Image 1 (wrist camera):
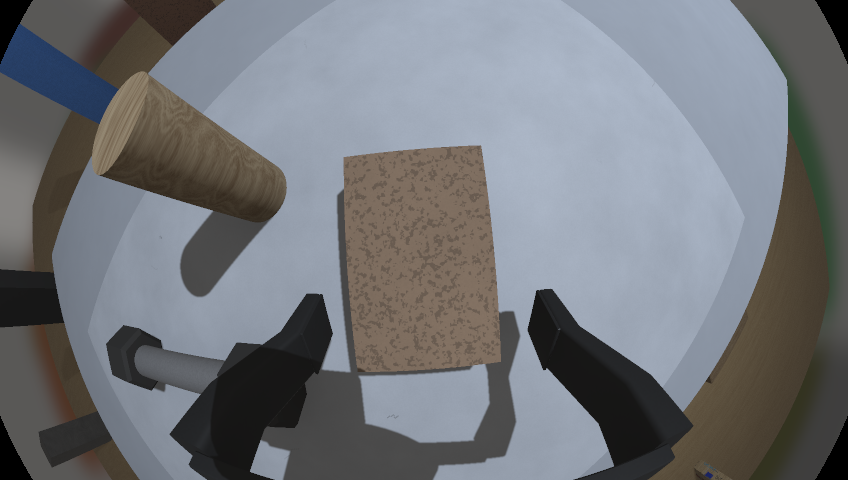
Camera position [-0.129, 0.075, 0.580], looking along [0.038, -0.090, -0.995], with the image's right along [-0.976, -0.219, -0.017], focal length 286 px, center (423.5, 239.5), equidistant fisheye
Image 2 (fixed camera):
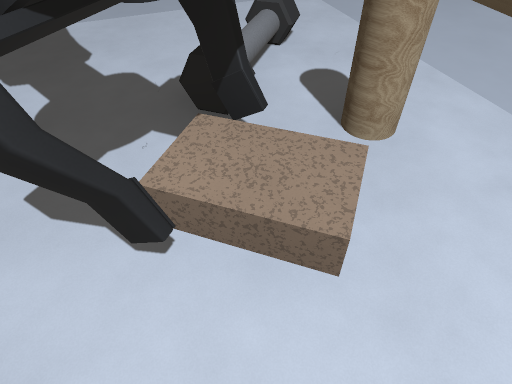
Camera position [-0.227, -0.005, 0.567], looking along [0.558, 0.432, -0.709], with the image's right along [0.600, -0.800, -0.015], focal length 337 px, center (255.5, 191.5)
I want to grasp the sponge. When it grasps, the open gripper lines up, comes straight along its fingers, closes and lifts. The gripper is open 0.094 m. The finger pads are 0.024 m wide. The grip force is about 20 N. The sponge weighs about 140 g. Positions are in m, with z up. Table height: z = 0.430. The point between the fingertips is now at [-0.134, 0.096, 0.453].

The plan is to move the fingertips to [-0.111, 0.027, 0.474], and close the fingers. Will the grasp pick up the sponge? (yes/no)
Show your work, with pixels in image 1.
Open fingertips: [303, 148] and [525, 141]
Their height above the table: 0.044 m
Way in: clear.
Between the pads: nothing. They close 0.011 m short of it.
Answer: no
